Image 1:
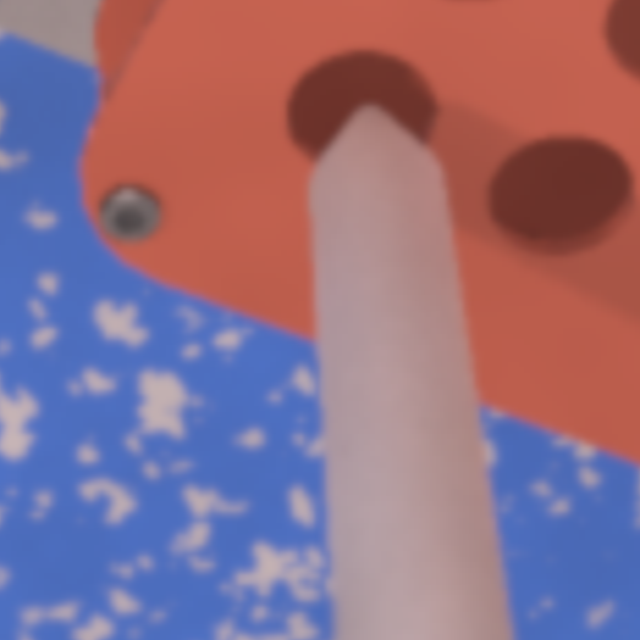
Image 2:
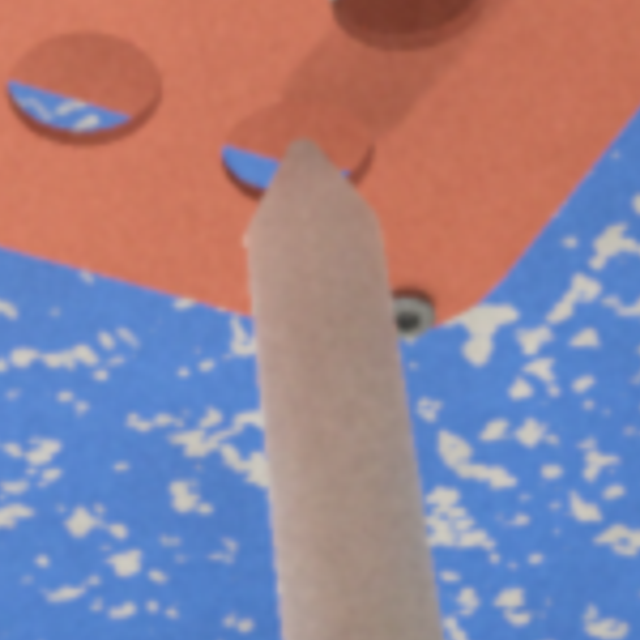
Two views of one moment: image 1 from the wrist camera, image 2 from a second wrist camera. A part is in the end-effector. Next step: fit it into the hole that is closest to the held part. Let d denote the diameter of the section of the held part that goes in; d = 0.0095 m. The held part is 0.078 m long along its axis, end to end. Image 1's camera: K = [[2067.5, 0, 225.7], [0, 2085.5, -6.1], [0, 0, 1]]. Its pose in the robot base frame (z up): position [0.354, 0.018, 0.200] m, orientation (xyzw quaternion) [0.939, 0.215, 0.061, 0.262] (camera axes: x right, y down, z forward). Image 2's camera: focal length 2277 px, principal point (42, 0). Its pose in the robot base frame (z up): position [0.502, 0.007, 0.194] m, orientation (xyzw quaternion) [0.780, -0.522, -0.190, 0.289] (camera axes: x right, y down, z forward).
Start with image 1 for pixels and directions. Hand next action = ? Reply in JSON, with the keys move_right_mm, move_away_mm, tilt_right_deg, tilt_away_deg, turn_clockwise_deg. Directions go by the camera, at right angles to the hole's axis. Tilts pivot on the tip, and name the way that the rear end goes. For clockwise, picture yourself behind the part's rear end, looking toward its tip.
{"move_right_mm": -0.5, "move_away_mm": -0.4, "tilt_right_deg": 0, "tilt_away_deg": 0, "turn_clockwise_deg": 0}
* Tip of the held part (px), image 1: (369, 119)
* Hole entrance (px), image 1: (361, 114)
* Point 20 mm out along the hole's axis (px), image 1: (378, 289)
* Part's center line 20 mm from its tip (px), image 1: (387, 293)
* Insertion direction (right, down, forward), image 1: [0.00, -0.52, 0.86]
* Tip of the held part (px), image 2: (302, 150)
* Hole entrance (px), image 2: (298, 155)
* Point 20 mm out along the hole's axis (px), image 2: (325, 364)
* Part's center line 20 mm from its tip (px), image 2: (328, 360)
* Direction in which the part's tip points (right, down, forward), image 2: [0.00, -0.65, 0.76]
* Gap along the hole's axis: 0.2 mm
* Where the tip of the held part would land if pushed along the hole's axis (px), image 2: (302, 149)
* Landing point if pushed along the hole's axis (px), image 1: (369, 118)
